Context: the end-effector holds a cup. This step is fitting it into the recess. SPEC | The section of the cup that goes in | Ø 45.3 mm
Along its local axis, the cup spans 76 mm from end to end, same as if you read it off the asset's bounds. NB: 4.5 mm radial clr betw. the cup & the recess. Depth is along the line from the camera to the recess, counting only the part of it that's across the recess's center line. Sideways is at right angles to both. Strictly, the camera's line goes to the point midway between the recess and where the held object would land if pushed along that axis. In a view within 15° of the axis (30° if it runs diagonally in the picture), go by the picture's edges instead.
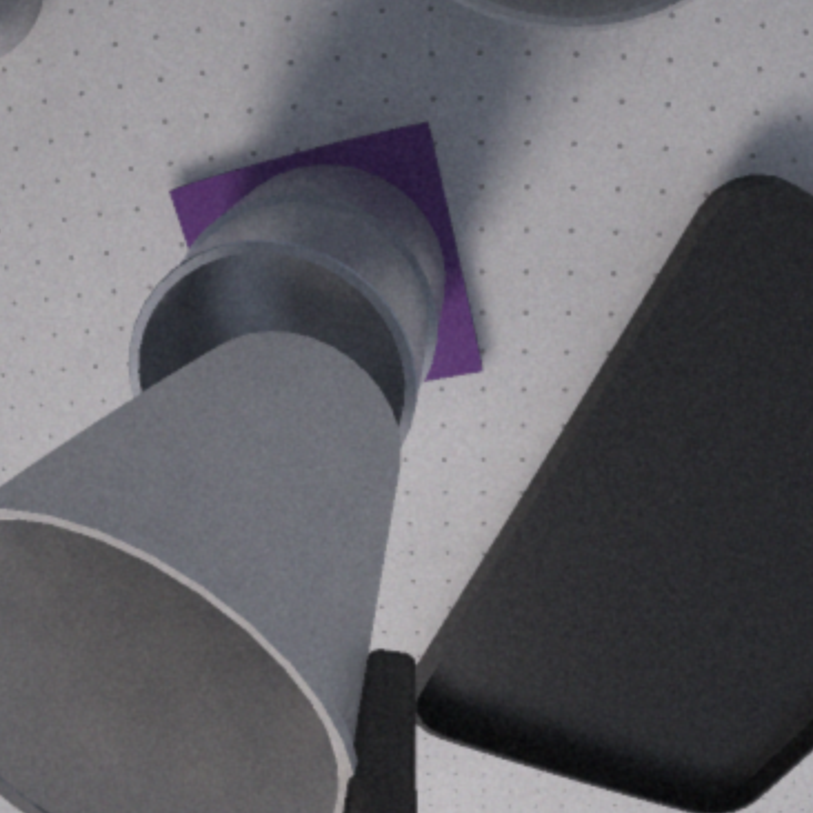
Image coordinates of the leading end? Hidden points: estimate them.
(285, 442)

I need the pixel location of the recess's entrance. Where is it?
(267, 385)

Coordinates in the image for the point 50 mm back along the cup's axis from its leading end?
(177, 607)

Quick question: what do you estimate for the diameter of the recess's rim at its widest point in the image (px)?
272 px

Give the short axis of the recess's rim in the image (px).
241 px

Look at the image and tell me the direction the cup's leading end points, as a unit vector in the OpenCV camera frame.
[0.14, -0.57, 0.81]

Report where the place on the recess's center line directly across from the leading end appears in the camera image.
(256, 404)

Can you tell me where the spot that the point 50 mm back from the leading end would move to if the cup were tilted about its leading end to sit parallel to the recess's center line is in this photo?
(214, 617)

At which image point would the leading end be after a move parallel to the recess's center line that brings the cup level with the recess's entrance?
(294, 422)

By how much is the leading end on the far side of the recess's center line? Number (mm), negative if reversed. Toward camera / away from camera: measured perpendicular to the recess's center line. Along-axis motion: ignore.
4.9

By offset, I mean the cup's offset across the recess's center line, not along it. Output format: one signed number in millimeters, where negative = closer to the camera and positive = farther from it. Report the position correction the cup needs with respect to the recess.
-4.9

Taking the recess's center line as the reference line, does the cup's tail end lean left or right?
left

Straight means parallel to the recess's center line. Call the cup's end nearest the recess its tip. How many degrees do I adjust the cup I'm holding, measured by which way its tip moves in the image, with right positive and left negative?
-6.3°
